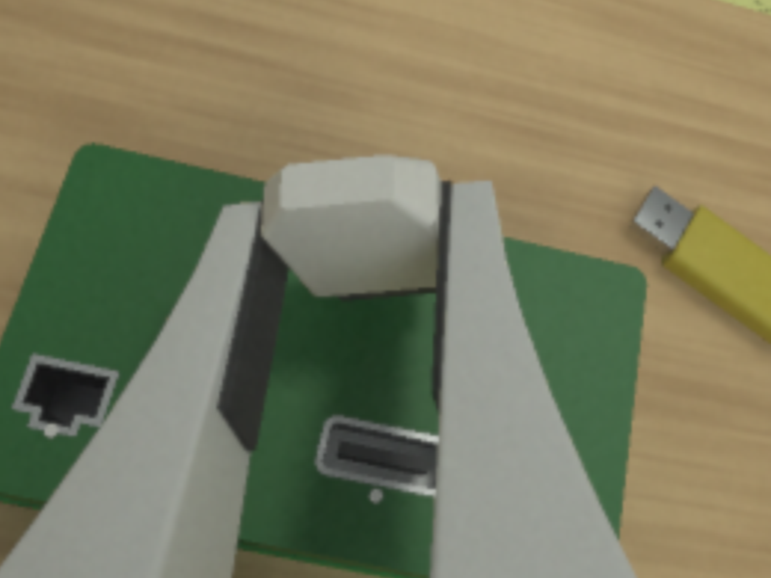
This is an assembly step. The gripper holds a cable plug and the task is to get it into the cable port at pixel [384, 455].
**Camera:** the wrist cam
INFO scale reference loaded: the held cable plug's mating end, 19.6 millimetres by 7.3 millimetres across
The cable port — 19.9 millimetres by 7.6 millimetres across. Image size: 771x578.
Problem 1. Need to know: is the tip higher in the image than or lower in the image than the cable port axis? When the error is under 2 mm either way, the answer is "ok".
higher
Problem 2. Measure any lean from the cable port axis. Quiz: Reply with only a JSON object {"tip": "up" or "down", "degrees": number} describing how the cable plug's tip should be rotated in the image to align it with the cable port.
{"tip": "up", "degrees": 3}
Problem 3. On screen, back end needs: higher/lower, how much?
Lower, 3°
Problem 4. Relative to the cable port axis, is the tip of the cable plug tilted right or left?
right
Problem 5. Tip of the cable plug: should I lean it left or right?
Left.
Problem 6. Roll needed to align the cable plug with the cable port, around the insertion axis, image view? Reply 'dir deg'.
cw 12
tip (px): (395, 276)
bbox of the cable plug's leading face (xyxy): [339, 252, 453, 301]
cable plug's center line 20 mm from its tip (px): (367, 230)
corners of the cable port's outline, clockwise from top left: (331, 420), (446, 444), (437, 490), (320, 466)
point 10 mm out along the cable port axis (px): (389, 447)
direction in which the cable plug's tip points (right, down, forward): [0.13, 0.43, 0.89]
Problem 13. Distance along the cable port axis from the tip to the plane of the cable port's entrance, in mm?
Can't tell exactly when looking along the axis: roughly 0 to 15 mm. A look from the side would help.
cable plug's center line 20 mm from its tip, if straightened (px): (406, 237)
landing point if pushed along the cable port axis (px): (390, 293)
